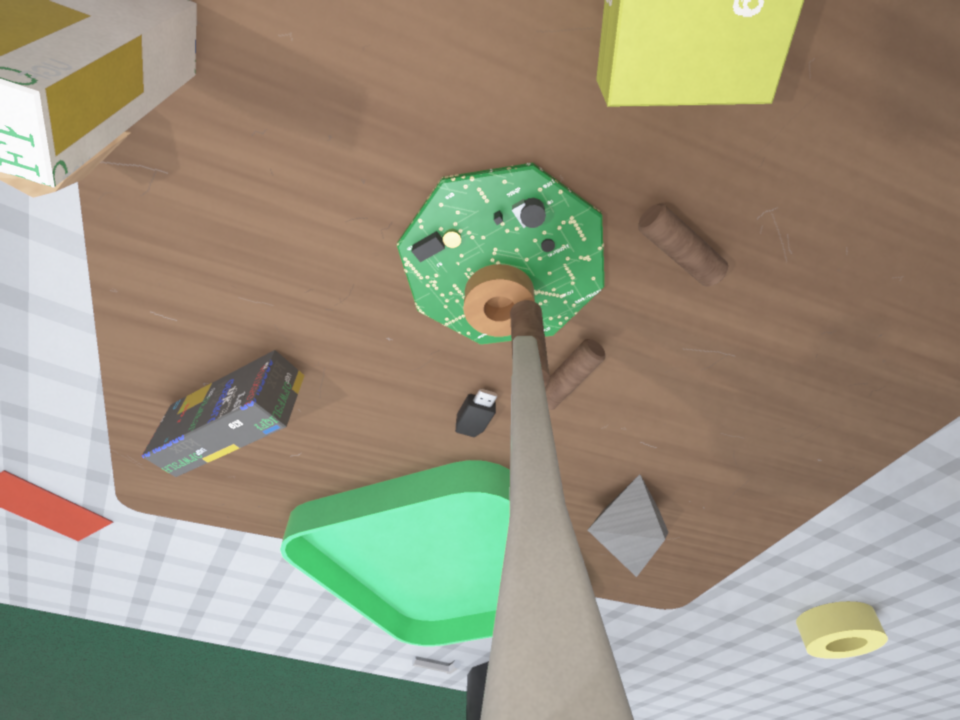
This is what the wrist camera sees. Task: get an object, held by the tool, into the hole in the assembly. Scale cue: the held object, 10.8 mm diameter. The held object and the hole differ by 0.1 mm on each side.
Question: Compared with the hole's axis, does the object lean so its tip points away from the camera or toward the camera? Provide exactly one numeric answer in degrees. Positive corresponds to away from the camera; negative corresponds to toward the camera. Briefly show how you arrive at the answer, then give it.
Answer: If it were straight, the object would be seen about 38° from end-on
It's seen about 38° from end-on
Its rear end leans 38 - 38 = 0°
Final answer: 0
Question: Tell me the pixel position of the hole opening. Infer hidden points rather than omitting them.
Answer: (499, 309)
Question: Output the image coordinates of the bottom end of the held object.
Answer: (525, 310)
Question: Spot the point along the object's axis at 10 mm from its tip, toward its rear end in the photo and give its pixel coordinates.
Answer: (527, 329)
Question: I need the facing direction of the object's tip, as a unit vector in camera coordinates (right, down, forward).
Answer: [0.00, -0.67, 0.74]
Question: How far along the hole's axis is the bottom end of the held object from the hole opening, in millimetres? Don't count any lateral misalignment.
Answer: 2.4 mm
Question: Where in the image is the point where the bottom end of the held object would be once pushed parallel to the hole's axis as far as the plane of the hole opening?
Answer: (525, 306)
